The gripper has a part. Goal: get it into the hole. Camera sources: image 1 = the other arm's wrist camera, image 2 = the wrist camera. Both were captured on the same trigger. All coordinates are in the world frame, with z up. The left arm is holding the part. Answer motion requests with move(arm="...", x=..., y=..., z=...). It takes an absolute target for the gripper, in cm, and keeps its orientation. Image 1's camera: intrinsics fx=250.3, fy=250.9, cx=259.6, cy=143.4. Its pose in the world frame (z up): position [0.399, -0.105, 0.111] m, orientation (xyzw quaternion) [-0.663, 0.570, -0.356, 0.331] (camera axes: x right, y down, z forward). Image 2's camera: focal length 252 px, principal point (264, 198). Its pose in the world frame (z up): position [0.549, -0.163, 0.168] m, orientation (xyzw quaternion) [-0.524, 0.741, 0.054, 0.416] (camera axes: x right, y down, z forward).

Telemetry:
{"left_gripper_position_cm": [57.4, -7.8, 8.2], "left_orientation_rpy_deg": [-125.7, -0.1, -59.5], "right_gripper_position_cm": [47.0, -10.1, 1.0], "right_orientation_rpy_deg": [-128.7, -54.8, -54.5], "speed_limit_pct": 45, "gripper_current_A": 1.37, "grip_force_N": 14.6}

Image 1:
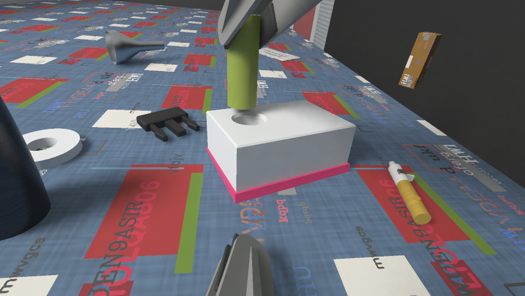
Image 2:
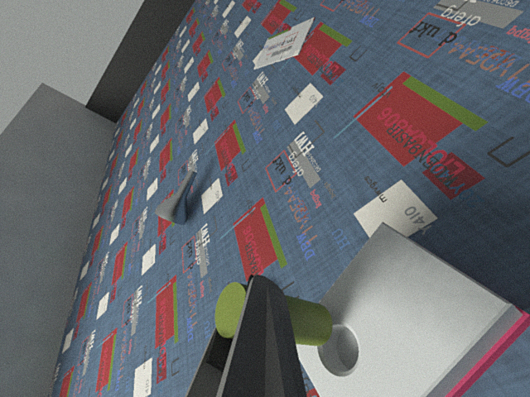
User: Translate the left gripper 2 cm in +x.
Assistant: move(arm="left", x=59.4, y=-7.8, z=8.2)
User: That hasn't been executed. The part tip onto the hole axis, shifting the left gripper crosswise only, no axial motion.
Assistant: move(arm="left", x=56.3, y=-8.5, z=8.3)
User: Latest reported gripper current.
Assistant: 1.37 A
